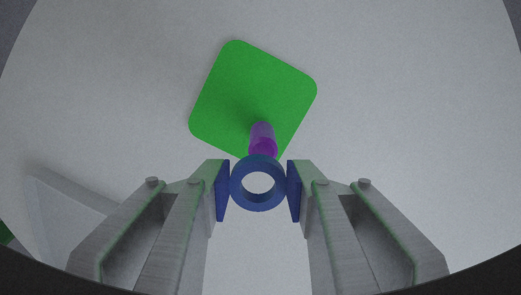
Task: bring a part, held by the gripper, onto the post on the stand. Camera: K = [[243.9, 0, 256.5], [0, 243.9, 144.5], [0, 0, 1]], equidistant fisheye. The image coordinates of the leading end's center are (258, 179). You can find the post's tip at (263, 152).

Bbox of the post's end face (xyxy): [251, 141, 274, 162]
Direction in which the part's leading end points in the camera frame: [0.01, -0.34, 0.94]
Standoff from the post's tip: 11.8 mm
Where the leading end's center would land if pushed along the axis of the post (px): (258, 168)
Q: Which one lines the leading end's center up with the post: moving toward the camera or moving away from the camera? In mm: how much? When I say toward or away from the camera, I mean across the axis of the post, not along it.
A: Toward, 9.0 mm
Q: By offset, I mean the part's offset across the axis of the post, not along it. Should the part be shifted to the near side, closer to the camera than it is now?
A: Yes
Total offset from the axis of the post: 9.4 mm
